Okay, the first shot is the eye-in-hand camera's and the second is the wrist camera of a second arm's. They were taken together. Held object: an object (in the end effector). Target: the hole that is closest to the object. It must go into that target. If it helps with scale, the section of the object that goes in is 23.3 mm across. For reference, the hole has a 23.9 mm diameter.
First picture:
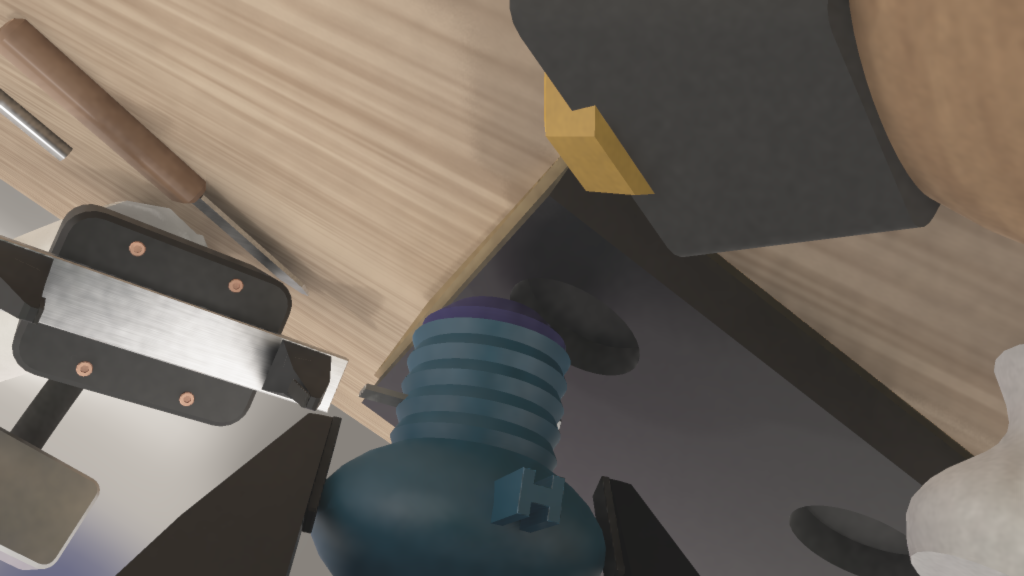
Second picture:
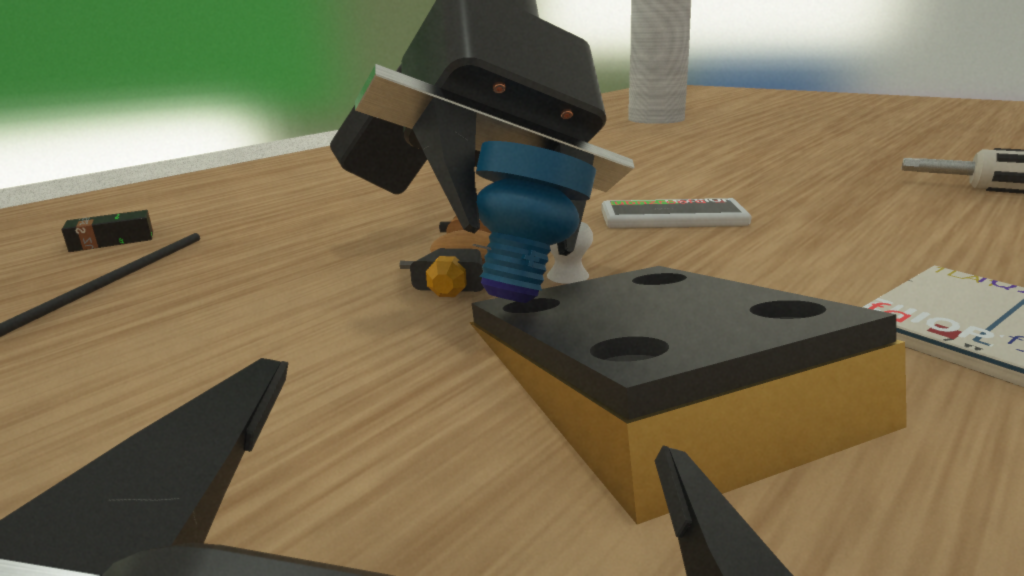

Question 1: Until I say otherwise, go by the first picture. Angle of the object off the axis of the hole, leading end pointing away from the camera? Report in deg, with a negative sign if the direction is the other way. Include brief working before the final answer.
If it were straight, the object would be seen about 63° from end-on
It's seen about 65° from end-on
Its tail end leans 65 - 63 = 2° farther from the camera, so its leading end points closer to the camera
So: -2
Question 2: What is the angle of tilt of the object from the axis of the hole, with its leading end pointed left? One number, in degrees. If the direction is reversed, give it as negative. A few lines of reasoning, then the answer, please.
Leading end at (497, 318)
30 mm back along its center line: (464, 502)
If it were straight, that would be at (393, 471)
The difference has a component of 75.9 px right
At about 6.88 px/mm, that's 75.9 / 6.88 = 11.0 mm
Its tail end leans asin(11.0 / 30) = 22° that way, so its leading end points left
So: 22
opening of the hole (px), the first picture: (572, 328)
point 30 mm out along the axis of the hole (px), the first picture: (479, 481)
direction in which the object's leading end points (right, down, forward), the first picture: [0.15, -0.88, 0.45]
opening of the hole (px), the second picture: (531, 305)
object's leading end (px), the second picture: (507, 298)
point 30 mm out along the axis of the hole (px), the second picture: (523, 233)
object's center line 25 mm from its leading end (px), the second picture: (521, 237)
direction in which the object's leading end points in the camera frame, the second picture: [-0.22, 0.97, 0.03]
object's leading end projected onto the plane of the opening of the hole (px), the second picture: (508, 311)
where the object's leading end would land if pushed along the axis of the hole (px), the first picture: (513, 294)
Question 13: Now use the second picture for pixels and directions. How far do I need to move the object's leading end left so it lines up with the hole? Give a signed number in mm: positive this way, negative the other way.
-9.2
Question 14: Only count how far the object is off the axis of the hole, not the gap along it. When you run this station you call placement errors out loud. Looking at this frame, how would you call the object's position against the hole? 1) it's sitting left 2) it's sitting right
1
